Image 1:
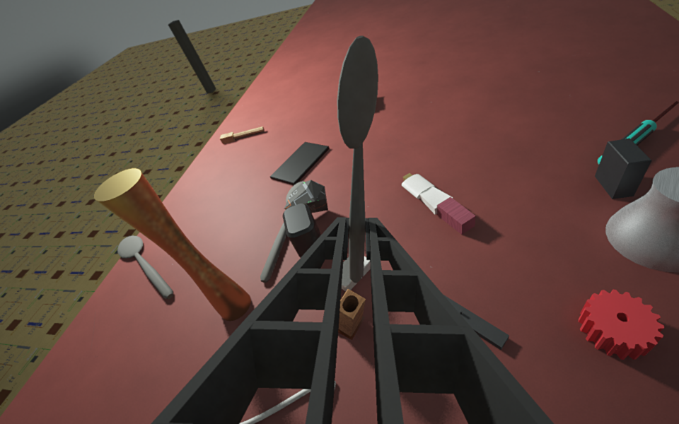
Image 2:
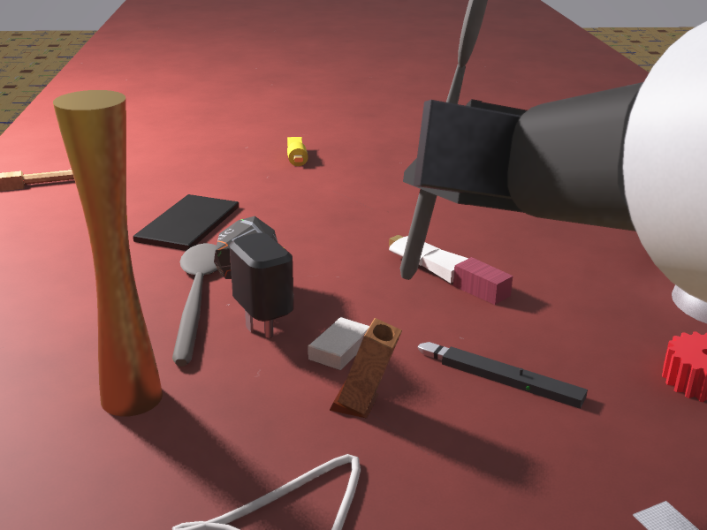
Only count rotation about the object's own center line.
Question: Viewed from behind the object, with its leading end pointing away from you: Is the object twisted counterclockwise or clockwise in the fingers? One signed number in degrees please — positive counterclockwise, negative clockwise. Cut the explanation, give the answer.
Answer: -31
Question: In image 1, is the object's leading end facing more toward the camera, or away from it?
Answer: away
